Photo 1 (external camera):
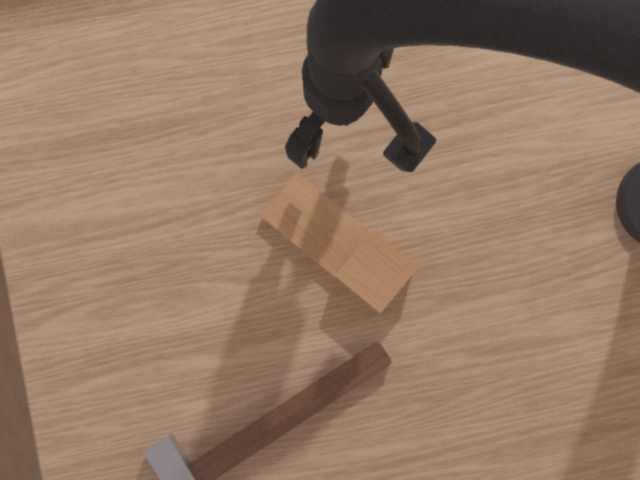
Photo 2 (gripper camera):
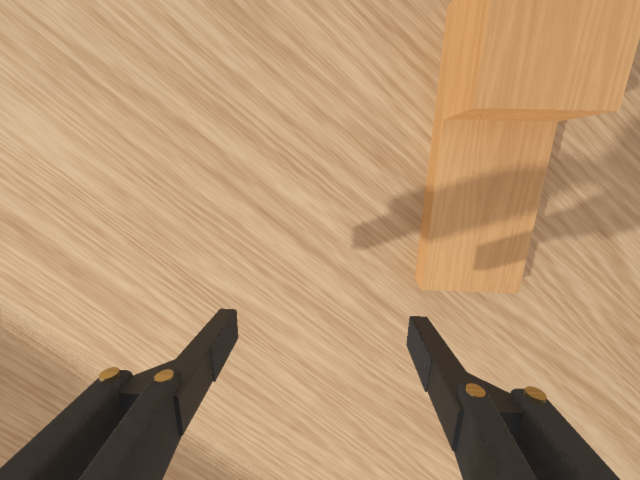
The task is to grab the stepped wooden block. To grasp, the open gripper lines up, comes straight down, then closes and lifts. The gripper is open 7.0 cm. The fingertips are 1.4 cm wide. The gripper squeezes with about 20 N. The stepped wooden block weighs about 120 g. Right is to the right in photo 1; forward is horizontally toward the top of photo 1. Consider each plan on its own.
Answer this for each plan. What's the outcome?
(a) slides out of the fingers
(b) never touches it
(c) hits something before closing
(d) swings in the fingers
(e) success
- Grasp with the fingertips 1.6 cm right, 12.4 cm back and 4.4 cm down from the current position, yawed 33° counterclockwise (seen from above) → a
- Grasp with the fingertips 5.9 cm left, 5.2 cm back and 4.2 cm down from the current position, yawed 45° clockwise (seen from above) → b
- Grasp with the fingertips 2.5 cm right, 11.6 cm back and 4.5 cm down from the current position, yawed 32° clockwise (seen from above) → a
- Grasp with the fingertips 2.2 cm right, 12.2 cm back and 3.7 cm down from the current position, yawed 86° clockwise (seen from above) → c
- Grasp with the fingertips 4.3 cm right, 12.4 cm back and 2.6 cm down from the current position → c
